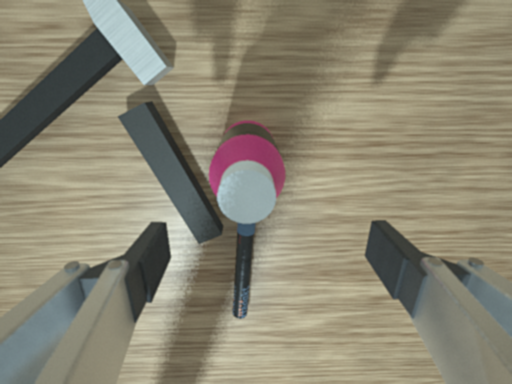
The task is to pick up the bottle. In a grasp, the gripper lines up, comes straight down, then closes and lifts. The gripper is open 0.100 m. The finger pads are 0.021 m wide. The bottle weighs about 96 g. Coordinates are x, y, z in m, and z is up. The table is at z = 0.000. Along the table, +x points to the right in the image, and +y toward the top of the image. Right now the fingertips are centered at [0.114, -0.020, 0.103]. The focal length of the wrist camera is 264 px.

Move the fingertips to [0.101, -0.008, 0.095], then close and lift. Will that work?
Yes

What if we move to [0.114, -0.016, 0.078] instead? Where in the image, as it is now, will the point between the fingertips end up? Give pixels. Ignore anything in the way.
[266, 210]

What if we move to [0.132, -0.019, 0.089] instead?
[299, 223]

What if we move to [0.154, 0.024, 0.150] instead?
[425, 195]

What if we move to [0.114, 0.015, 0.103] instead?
[270, 173]

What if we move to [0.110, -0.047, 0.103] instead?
[261, 281]

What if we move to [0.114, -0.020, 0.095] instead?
[268, 230]

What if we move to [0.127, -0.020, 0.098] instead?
[293, 233]

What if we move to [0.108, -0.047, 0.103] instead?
[257, 280]
